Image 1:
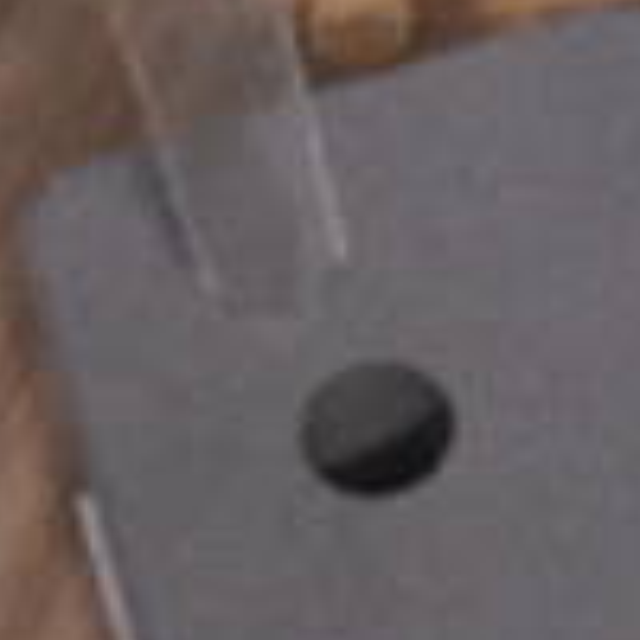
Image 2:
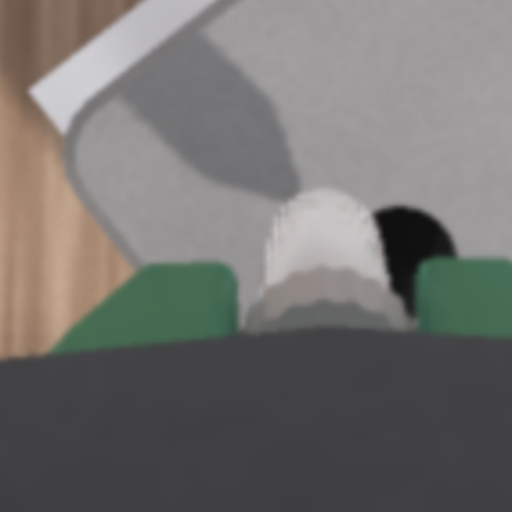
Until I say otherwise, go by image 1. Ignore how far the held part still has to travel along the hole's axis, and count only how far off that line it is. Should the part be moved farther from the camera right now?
No
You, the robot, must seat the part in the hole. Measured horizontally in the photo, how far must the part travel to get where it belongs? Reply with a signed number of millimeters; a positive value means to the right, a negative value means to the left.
+3.4 mm
